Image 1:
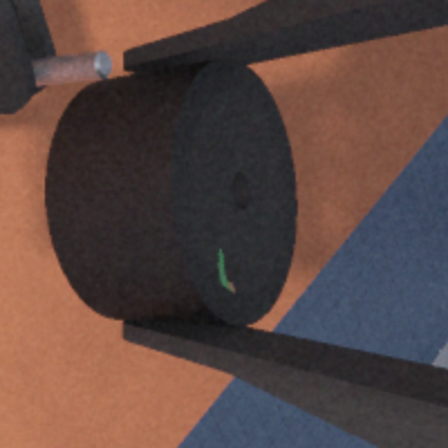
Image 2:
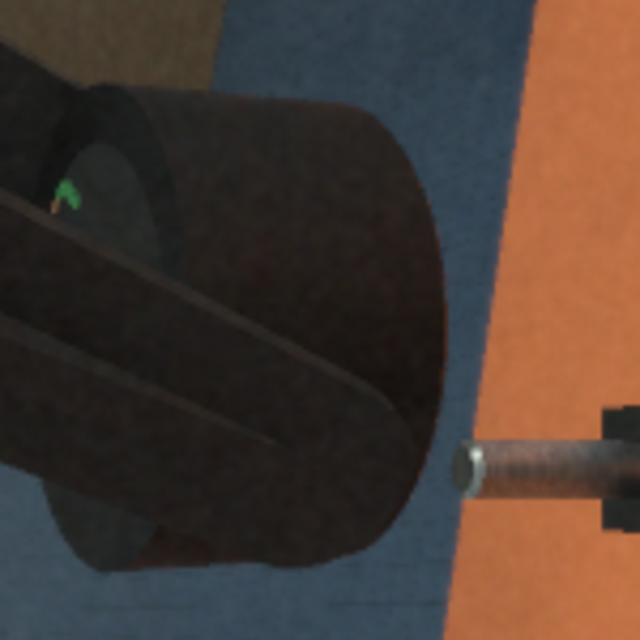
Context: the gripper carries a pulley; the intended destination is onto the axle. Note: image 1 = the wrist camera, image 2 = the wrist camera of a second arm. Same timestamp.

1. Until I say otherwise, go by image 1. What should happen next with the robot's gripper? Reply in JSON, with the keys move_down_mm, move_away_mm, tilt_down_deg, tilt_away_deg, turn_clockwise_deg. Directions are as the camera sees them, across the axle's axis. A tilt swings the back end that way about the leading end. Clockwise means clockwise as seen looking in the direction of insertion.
{"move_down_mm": -21.2, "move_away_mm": 1.6, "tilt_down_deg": 3, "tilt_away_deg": 0, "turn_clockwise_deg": 0}
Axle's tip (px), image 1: (105, 64)
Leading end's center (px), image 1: (117, 198)
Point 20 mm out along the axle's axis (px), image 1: (221, 50)
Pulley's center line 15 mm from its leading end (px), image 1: (203, 193)
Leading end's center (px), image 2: (334, 332)
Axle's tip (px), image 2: (462, 469)
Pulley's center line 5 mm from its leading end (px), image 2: (280, 332)
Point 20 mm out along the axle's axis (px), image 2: (209, 469)
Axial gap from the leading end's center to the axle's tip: 2 mm
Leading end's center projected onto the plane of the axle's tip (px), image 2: (356, 333)
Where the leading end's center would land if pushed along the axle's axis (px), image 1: (106, 198)
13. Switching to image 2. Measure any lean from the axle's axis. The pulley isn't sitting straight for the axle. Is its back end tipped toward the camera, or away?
Toward
